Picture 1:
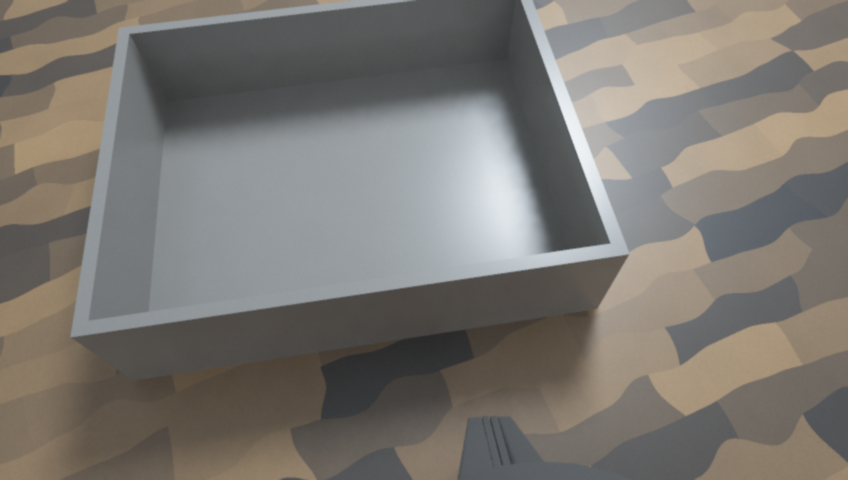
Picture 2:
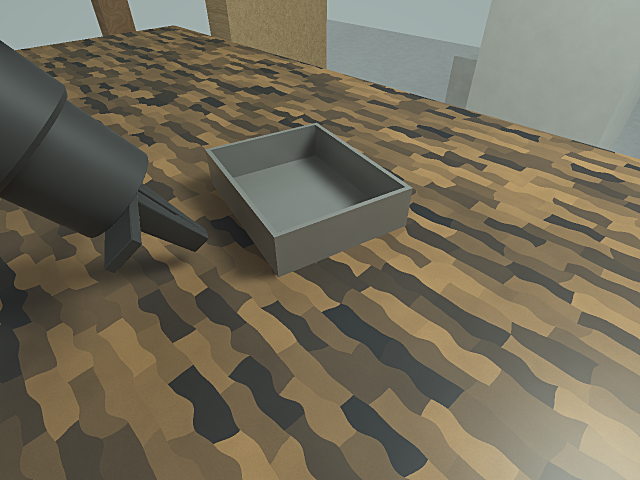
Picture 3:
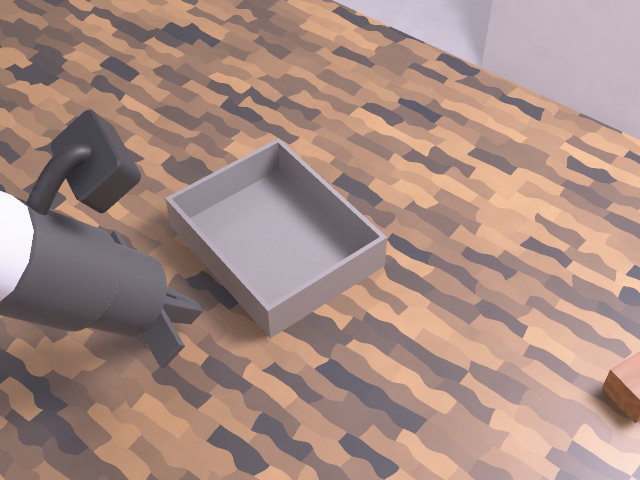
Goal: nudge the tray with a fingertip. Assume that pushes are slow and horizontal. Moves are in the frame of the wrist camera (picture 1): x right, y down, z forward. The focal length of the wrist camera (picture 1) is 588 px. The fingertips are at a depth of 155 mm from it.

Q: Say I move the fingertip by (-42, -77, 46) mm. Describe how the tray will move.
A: It slides along with almost no turn.
